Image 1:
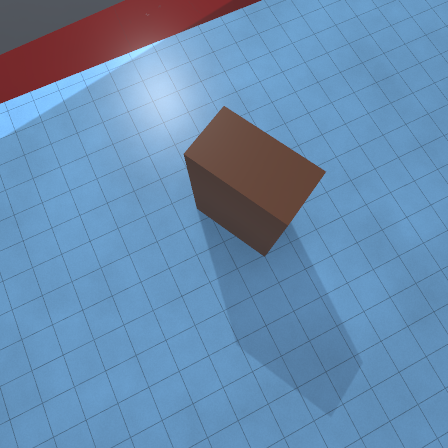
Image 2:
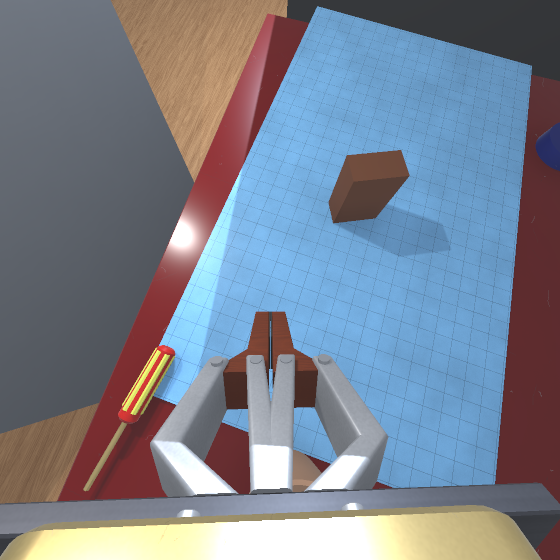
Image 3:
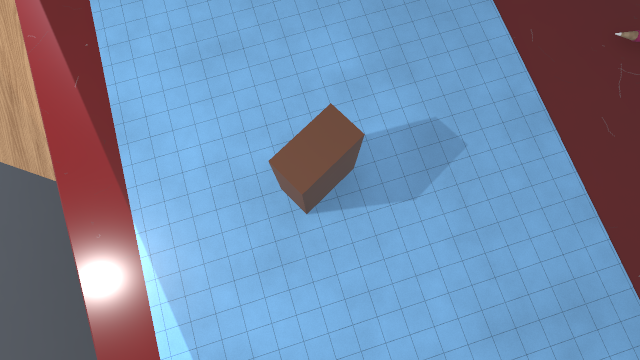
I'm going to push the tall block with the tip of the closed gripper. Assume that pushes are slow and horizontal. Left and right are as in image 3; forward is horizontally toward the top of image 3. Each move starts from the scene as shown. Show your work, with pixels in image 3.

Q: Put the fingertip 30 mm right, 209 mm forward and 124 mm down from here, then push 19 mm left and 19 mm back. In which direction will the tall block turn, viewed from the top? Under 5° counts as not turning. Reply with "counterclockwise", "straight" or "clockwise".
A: Center of mass: (317, 165)
Path: (369, 147) to (346, 170)
Looking along the push, its line passes 13 mm left of the center of mass.
Pushing on the left turns it clockwise.
Answer: clockwise

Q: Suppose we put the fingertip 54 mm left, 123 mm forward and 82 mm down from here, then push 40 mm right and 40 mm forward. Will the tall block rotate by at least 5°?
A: Center of mass: (317, 165)
Path: (252, 252) to (314, 192)
Looking along the push, its line passes 15 mm right of the center of mass.
Pushing on the right turns it counterclockwise.
Answer: Yes.
